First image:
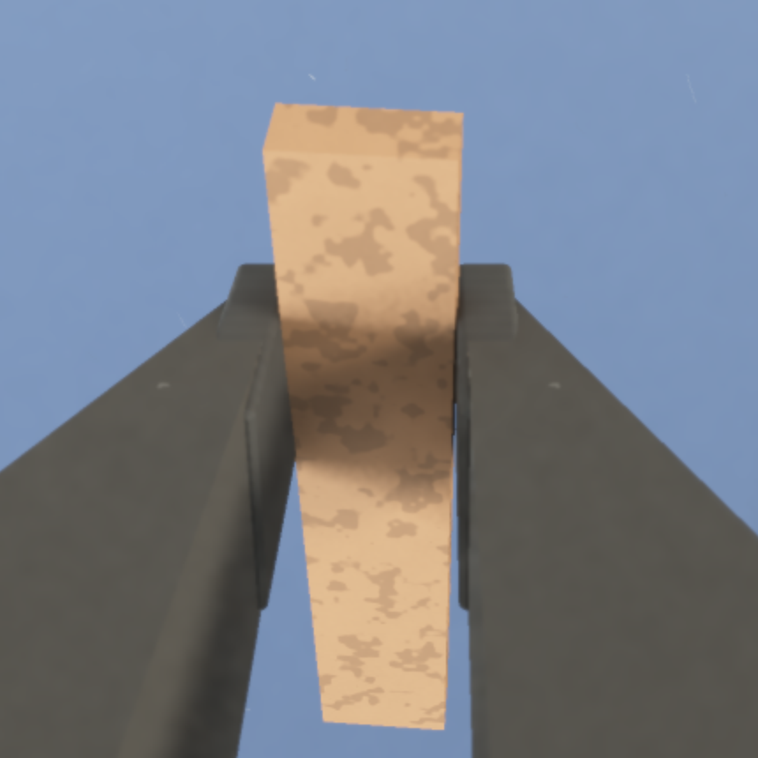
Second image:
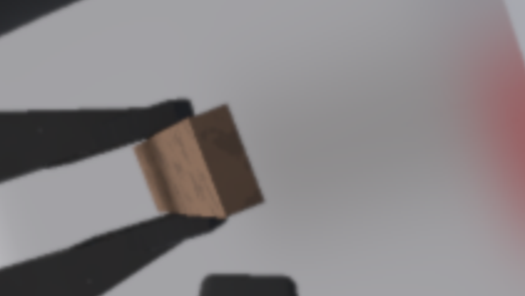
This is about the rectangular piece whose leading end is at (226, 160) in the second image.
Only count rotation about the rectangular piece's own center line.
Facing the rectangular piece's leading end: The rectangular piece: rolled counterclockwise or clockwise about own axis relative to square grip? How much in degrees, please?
Counterclockwise, 4°

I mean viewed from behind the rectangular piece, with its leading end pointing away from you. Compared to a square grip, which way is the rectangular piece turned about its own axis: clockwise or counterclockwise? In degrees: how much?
Clockwise, 4°

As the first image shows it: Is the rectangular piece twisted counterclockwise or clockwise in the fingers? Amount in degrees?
Clockwise, 4°
